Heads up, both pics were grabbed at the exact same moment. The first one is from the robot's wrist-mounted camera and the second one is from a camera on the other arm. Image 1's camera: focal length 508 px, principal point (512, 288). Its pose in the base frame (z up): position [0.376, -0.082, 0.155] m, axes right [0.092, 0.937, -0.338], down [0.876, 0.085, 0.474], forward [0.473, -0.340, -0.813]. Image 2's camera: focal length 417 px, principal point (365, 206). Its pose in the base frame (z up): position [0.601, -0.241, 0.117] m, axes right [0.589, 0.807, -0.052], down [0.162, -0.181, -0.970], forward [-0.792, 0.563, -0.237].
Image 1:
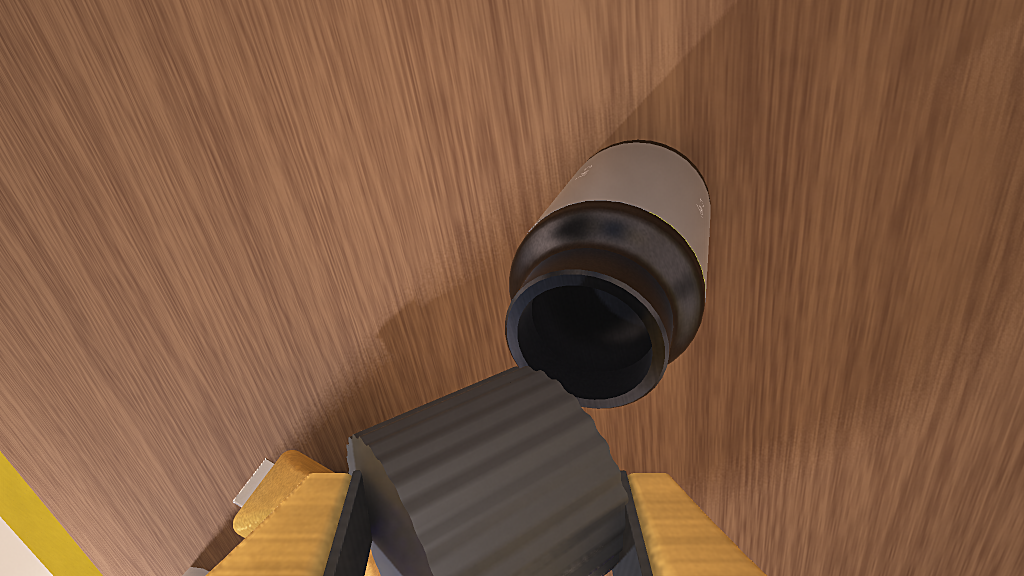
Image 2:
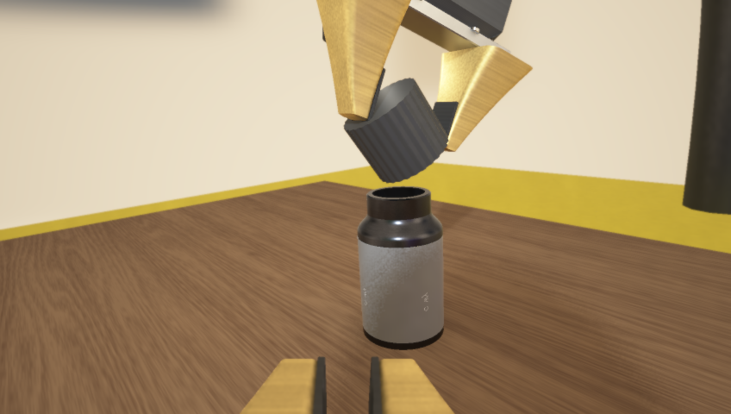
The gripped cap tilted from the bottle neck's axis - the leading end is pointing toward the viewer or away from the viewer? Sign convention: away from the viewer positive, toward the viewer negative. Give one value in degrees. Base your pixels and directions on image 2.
20
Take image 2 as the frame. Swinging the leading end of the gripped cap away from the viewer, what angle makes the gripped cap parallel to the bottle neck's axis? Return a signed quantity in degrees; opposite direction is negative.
-20
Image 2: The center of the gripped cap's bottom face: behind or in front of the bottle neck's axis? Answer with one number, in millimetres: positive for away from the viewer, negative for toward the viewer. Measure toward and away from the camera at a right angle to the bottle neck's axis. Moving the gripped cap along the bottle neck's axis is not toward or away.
-11.0
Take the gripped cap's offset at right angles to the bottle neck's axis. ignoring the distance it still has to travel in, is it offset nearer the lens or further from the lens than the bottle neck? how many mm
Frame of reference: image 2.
nearer the lens, 11.0 mm
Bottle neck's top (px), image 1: (581, 345)
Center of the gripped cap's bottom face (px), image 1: (552, 465)
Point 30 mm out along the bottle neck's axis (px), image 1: (537, 455)
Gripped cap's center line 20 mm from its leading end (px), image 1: (458, 518)
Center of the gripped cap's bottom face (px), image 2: (412, 156)
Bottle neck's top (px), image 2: (398, 192)
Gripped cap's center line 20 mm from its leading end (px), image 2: (391, 123)
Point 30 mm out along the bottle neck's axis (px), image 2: (396, 134)
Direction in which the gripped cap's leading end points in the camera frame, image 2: [0.55, 0.71, 0.43]
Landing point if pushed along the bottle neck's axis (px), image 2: (413, 196)
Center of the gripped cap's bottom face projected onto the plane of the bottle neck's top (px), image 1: (577, 396)
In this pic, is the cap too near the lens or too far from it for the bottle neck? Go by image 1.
Too far
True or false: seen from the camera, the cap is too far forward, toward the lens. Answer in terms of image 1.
False
